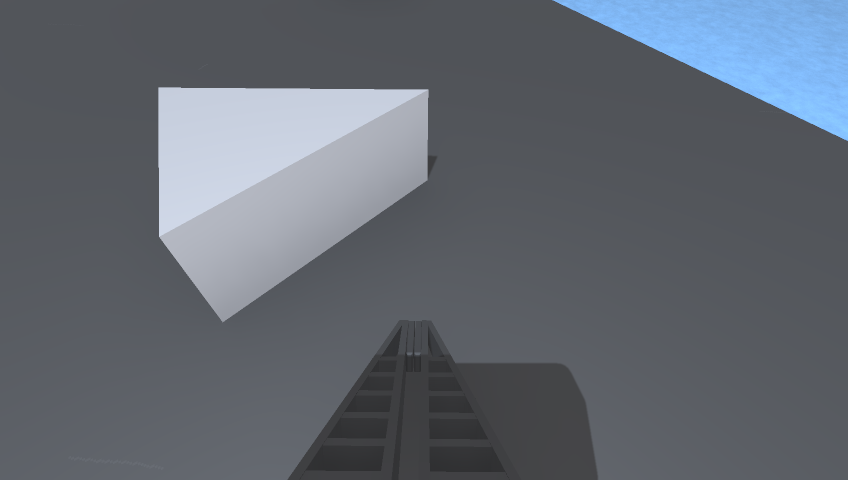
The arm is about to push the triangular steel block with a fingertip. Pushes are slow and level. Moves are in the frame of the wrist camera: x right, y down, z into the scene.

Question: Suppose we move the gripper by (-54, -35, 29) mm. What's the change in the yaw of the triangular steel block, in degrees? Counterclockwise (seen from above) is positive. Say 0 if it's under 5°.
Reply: -22

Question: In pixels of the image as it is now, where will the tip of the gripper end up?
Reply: (271, 218)

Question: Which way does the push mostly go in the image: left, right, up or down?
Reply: left

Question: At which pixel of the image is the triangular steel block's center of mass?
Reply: (276, 177)
